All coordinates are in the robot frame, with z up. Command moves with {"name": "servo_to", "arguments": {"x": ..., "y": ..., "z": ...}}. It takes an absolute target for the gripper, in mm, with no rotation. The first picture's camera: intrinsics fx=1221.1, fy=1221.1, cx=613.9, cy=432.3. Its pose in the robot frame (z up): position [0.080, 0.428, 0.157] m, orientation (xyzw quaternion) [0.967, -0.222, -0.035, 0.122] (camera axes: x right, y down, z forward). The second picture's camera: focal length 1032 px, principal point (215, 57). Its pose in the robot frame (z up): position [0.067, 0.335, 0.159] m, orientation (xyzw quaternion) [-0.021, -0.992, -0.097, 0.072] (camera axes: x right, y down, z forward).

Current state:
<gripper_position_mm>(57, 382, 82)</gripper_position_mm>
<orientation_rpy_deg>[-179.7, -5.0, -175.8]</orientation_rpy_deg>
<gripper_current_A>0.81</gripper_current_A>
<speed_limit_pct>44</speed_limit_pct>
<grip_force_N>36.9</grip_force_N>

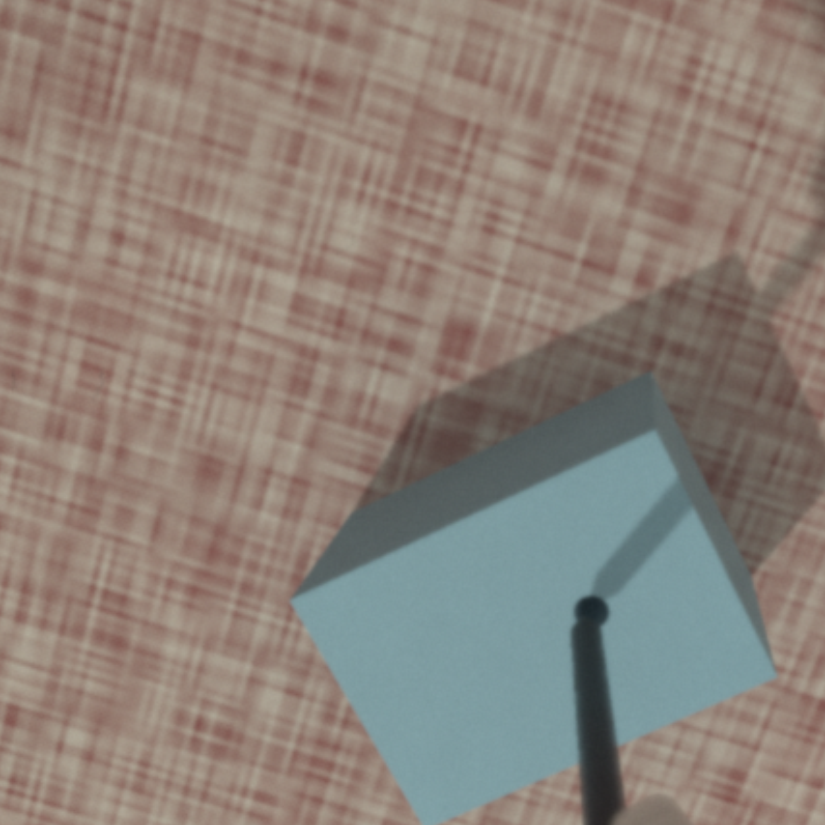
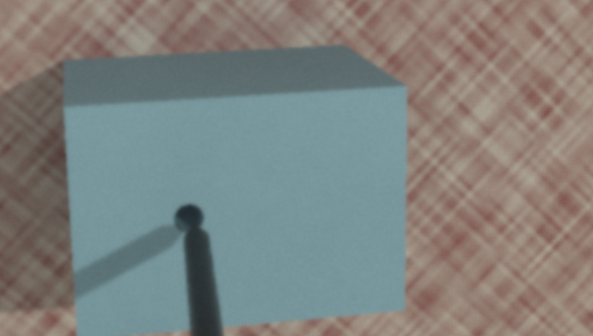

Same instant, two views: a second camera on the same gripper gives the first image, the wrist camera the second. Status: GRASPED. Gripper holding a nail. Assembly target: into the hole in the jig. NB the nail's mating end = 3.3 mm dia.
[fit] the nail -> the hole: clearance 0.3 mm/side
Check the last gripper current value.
0.81 A

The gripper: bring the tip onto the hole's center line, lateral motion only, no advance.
{"name": "servo_to", "arguments": {"x": 58, "y": 382, "z": 82}}

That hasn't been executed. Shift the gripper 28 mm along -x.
{"name": "servo_to", "arguments": {"x": 29, "y": 382, "z": 82}}
